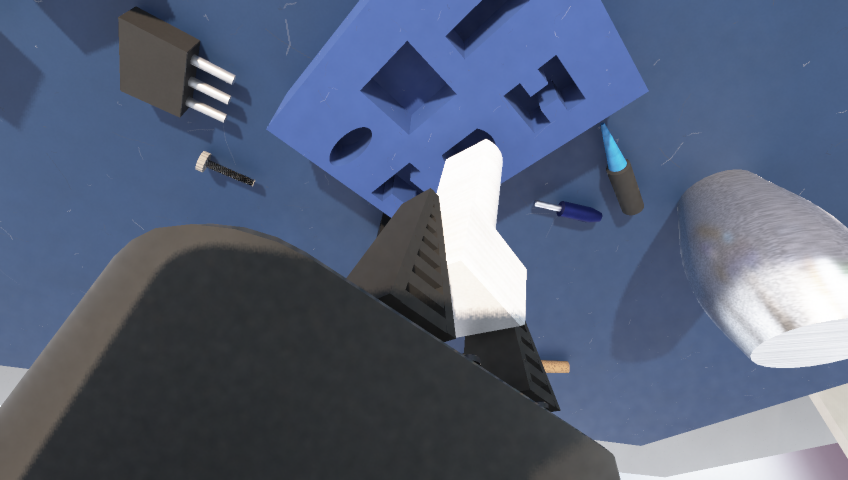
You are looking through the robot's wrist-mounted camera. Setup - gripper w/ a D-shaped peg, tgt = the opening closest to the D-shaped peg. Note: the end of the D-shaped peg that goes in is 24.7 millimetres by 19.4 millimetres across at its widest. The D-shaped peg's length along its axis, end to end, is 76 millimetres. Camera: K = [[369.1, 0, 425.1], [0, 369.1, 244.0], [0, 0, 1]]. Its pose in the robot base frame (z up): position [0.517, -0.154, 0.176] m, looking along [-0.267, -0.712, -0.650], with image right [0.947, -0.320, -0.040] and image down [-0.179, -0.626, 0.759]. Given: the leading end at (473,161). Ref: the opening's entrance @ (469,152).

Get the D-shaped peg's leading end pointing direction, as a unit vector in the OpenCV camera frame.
[0.20, -0.72, 0.66]
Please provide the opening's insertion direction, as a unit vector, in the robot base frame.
[0.00, 0.00, -1.00]
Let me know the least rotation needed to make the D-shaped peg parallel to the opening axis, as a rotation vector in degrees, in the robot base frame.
[5, 8, 0]
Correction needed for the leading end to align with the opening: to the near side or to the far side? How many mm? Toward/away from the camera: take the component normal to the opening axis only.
1.8 mm to the far side
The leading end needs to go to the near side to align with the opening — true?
no
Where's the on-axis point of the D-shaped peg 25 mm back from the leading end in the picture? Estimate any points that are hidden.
(466,198)
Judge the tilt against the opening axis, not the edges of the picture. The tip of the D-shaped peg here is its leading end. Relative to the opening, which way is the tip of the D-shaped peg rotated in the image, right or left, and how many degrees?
Right, 9 degrees
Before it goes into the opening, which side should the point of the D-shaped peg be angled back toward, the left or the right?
It should be angled back toward the left.
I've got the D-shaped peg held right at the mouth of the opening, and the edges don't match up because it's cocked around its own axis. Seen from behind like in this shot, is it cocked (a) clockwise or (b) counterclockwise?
a
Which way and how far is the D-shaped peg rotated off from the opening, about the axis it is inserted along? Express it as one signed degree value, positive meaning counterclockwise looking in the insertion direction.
-6°
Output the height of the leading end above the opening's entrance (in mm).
9.9
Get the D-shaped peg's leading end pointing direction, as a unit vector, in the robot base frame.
[0.14, -0.08, -0.99]
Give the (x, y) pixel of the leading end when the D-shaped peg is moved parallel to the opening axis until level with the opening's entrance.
(473,148)
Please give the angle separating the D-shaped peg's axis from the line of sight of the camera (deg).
35
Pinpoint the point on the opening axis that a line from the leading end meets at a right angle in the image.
(469,165)
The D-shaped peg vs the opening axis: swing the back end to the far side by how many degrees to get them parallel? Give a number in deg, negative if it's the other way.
3
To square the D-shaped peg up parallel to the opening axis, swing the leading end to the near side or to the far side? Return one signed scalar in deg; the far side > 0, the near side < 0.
-3
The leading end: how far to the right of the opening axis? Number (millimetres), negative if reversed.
1.9
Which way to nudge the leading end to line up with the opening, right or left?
left
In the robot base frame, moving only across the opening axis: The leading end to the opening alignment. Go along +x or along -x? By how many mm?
2.2 mm -x
